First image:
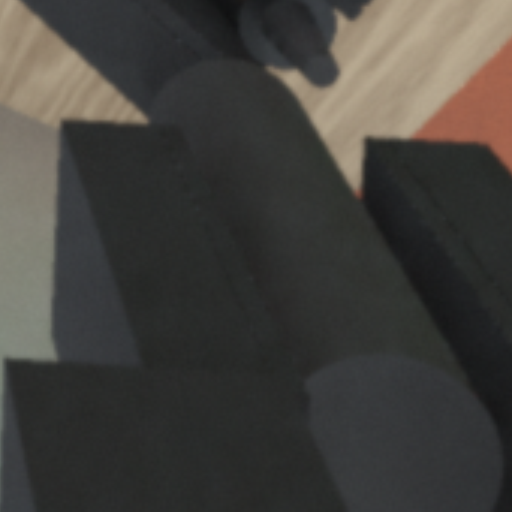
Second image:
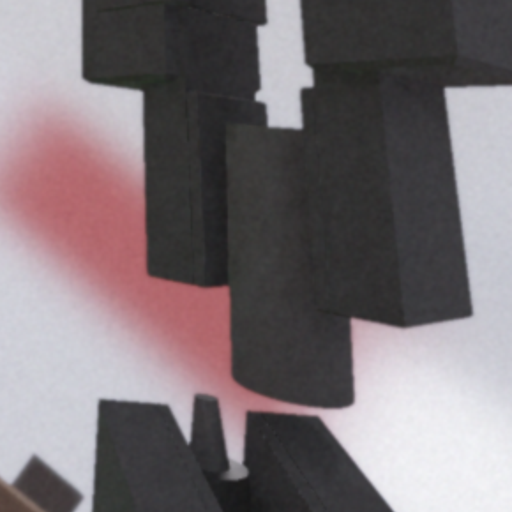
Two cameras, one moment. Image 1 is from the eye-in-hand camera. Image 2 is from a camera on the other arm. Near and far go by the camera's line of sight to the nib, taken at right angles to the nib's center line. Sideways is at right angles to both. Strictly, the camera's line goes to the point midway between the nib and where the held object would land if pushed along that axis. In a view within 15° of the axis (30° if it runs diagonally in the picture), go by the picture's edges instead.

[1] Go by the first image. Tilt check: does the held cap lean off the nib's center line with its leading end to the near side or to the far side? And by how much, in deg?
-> 1° to the far side
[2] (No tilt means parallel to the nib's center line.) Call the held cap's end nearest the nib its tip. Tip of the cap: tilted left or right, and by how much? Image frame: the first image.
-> Right by 2°
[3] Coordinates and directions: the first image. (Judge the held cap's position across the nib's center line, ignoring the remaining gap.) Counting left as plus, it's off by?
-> 12.3 mm
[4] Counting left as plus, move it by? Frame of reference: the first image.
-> -12.3 mm
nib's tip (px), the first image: [322, 71]
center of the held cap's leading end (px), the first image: [226, 133]
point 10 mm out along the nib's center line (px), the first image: [363, 129]
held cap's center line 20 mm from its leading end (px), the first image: [293, 271]
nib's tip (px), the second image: [206, 396]
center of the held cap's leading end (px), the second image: [291, 389]
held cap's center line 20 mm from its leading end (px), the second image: [286, 252]
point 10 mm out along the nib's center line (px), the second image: [203, 329]
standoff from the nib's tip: 3.5 mm
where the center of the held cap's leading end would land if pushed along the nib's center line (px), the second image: [292, 414]
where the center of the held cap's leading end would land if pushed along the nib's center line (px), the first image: [216, 113]
